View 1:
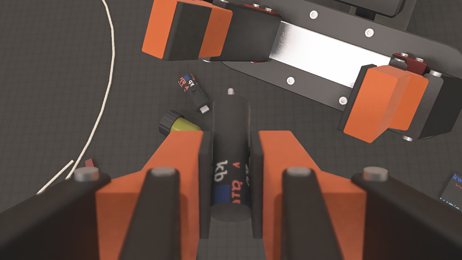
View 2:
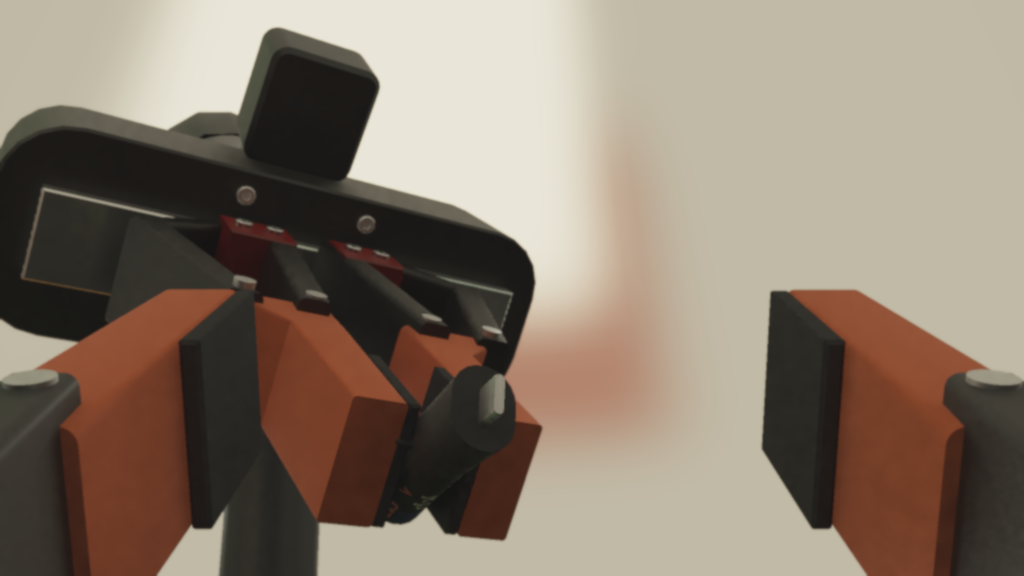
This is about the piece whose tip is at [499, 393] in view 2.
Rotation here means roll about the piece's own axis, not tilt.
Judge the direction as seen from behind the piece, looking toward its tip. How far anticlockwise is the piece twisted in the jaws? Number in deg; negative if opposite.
8
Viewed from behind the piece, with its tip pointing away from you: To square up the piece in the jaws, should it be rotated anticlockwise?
no
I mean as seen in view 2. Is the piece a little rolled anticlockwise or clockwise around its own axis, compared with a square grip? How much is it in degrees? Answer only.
clockwise, 8°
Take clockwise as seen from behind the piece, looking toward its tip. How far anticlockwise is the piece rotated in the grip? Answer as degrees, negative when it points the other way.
8
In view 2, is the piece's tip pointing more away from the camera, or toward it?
toward
